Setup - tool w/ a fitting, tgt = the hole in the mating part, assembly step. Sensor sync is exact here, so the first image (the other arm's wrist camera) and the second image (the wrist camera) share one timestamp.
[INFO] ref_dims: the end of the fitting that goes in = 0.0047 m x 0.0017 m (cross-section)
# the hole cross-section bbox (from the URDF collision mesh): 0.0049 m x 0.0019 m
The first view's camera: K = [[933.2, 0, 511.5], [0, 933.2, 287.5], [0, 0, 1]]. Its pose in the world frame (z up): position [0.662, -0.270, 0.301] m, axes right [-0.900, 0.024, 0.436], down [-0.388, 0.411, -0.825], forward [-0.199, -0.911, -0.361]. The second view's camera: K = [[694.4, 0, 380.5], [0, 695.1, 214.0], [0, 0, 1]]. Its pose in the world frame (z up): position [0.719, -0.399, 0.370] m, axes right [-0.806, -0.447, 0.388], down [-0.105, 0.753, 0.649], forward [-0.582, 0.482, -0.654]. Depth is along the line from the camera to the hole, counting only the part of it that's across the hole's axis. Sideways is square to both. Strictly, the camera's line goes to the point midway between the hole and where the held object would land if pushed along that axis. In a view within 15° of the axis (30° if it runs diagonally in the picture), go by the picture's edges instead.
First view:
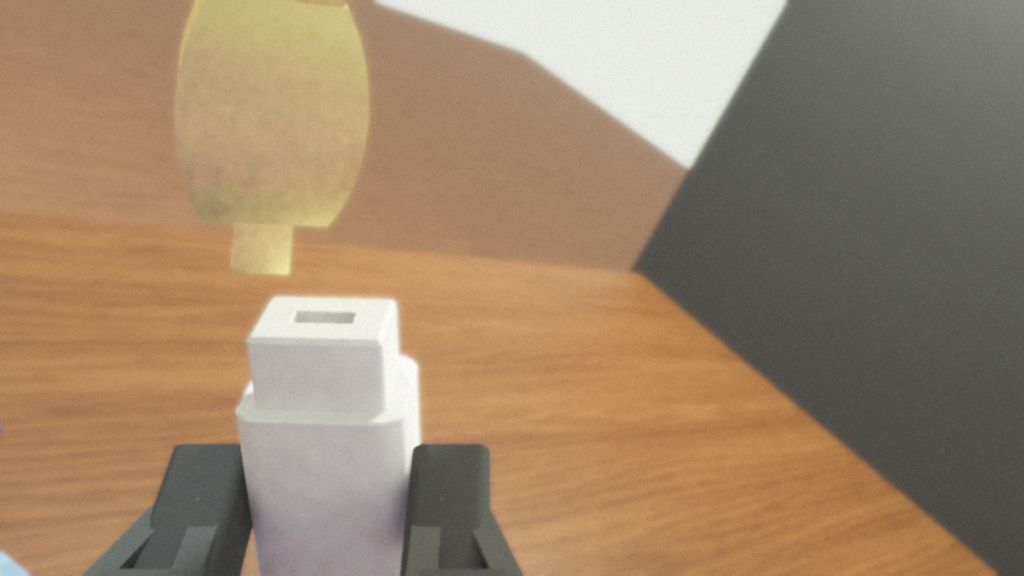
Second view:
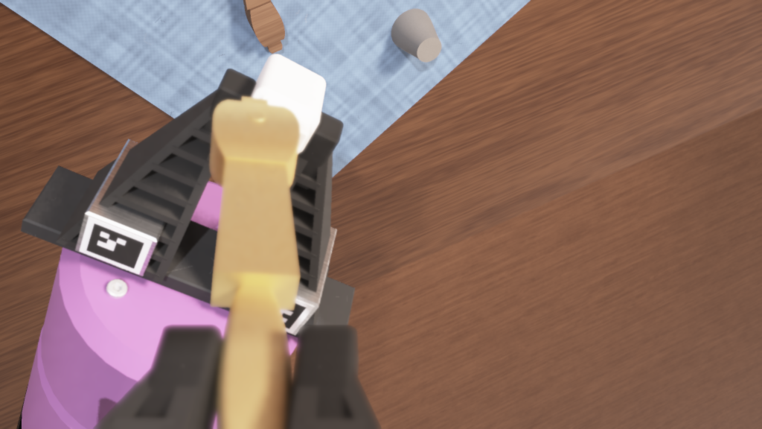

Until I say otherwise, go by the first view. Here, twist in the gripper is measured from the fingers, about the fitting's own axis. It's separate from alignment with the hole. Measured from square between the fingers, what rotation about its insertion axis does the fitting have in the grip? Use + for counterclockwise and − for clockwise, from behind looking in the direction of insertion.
-12.6°

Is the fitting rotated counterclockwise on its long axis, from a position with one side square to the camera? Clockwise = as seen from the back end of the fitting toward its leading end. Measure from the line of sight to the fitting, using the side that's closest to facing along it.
Yes

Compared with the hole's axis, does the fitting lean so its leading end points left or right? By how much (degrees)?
Left, 9.4°

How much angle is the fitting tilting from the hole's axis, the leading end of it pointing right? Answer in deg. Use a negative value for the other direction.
-9.4

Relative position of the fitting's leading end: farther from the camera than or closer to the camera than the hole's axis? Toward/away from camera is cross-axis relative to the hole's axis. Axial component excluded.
Farther

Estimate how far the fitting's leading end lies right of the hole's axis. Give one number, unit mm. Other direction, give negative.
-4.7

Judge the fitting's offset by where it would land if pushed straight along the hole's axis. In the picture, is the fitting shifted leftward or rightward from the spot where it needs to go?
It's shifted leftward.

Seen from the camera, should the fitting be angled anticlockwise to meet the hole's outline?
No

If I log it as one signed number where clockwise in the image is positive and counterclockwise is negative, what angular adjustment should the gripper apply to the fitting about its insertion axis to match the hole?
18.2°
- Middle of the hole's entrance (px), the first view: (323, 317)
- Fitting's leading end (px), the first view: (260, 269)
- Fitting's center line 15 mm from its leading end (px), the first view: (271, 97)
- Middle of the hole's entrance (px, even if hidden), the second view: (275, 137)
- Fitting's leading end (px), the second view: (254, 101)
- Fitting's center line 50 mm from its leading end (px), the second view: (254, 297)
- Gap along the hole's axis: 1.5 mm
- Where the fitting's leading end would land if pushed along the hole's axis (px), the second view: (256, 98)
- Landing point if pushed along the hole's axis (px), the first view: (261, 285)
